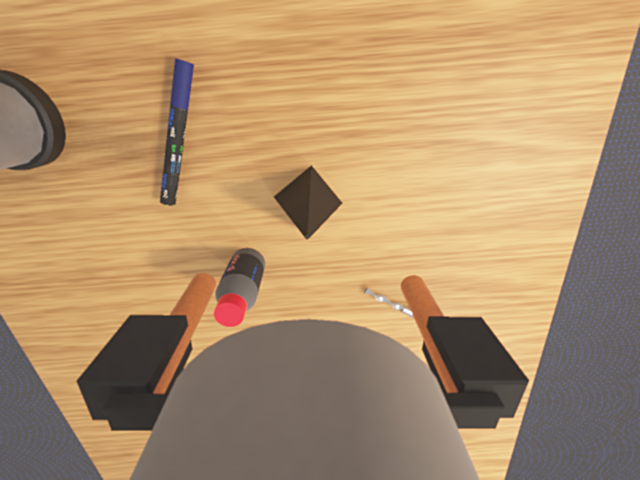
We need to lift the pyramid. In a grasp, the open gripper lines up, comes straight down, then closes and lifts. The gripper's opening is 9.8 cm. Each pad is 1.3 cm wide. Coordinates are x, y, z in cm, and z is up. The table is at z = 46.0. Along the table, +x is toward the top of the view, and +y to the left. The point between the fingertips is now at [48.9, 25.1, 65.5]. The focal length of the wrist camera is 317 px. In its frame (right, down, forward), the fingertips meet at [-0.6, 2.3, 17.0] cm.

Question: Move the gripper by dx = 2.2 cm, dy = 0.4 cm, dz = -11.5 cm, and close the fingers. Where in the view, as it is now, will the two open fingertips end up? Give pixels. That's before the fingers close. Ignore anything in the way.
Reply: [245, 184] and [363, 186]

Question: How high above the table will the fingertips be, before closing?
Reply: 7.9 cm

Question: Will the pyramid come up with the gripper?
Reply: No.
